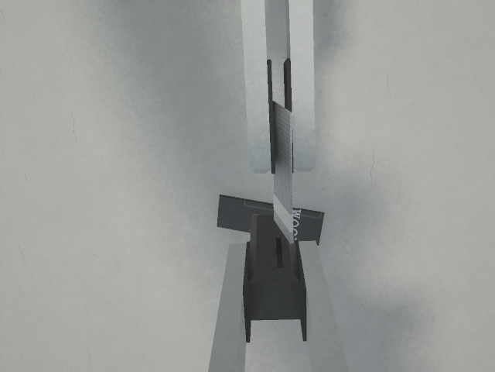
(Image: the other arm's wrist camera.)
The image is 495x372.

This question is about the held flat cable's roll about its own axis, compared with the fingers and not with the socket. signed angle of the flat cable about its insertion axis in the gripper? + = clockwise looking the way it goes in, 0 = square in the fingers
-16°
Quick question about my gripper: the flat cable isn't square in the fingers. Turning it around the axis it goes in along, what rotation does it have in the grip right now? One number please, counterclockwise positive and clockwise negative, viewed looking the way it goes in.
16°
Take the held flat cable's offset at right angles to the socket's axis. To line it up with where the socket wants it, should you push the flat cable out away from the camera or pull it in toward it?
Push out
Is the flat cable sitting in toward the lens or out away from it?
in
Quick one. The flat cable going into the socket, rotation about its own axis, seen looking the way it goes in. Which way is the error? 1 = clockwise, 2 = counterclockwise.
2
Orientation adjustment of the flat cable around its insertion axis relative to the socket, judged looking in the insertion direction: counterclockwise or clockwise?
clockwise
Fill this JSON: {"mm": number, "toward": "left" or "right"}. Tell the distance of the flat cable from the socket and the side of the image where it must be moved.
{"mm": 1.5, "toward": "left"}
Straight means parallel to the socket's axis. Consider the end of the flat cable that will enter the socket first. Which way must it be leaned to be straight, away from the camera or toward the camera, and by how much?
Away from the camera, 2°
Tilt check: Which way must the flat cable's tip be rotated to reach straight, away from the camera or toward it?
The tip must be rotated 2° away from the camera.
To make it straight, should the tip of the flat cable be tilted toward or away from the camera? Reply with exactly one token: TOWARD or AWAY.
AWAY
